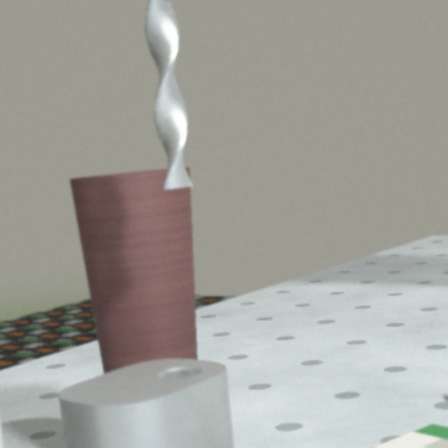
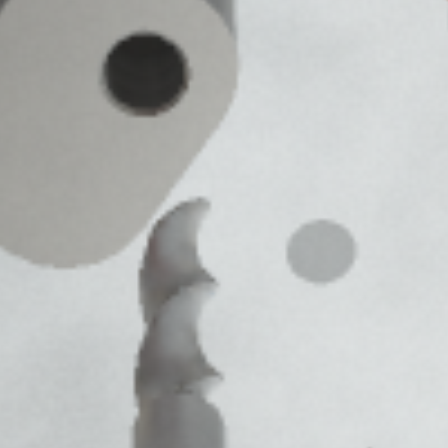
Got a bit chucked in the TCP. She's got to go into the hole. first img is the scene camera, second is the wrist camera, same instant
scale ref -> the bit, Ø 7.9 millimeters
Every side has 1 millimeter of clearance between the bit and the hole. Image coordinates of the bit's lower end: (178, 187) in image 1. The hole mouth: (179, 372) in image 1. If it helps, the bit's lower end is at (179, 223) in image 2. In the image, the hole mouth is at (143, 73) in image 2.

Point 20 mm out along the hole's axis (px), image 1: (171, 291)
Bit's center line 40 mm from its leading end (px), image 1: (160, 13)
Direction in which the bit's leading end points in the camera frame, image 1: [0.10, 0.99, 0.14]
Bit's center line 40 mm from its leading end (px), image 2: (179, 405)
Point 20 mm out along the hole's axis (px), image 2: (141, 133)
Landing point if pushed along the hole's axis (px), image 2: (179, 76)
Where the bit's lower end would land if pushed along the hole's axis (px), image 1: (196, 371)
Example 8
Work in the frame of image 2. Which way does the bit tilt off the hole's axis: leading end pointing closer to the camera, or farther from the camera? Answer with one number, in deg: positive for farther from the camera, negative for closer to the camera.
0
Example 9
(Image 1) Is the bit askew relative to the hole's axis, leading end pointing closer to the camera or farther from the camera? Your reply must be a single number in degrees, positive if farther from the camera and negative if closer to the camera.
0
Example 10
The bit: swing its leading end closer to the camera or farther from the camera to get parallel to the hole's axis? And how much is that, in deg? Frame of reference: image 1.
0°
